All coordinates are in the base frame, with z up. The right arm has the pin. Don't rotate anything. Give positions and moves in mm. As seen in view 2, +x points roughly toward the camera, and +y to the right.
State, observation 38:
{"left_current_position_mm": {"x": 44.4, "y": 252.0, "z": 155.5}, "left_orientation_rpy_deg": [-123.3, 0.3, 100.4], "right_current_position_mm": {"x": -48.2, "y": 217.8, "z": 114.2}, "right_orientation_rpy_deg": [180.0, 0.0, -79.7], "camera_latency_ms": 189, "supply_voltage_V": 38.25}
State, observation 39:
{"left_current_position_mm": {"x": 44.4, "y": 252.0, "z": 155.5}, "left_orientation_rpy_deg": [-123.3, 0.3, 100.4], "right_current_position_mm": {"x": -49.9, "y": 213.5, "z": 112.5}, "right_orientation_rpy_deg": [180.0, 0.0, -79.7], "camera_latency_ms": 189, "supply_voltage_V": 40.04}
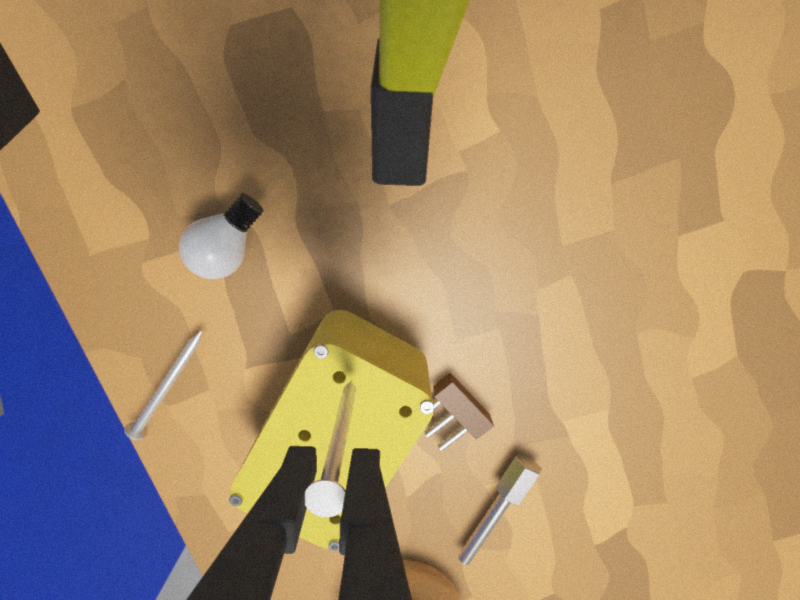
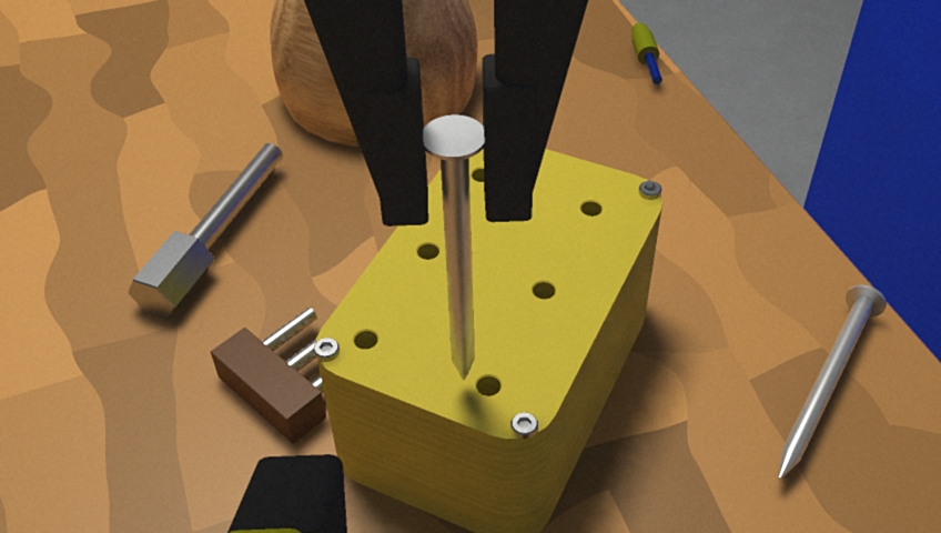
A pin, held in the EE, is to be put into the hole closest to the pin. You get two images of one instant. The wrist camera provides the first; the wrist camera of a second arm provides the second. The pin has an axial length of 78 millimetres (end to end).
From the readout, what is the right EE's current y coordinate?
213.5 mm
